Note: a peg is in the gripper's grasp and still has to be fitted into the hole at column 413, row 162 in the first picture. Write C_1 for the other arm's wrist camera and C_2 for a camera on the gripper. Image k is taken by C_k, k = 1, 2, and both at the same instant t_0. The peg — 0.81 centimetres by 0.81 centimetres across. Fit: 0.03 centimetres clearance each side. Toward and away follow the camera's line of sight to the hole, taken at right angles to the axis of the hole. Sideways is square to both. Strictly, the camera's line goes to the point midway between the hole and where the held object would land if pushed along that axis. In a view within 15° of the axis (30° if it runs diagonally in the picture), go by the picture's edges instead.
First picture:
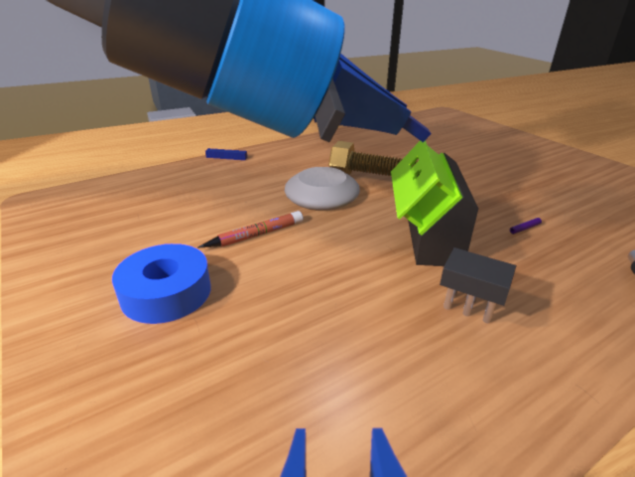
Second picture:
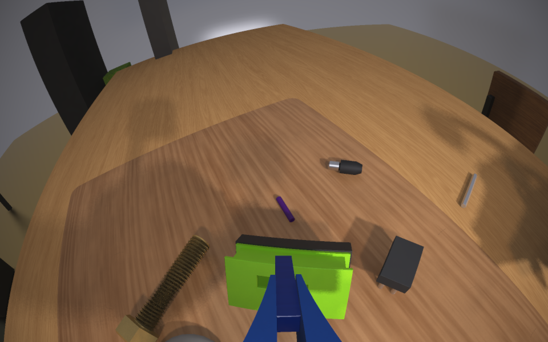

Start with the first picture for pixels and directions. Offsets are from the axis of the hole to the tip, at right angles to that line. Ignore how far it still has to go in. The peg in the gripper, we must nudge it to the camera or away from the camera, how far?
Away from the camera, 17 mm.

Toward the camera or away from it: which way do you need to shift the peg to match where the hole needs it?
Away

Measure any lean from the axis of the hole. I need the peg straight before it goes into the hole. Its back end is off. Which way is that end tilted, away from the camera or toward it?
Toward the camera.

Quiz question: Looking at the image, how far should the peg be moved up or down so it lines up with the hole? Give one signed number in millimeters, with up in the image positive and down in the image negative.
-19 mm

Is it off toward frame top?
Yes

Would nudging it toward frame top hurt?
Yes
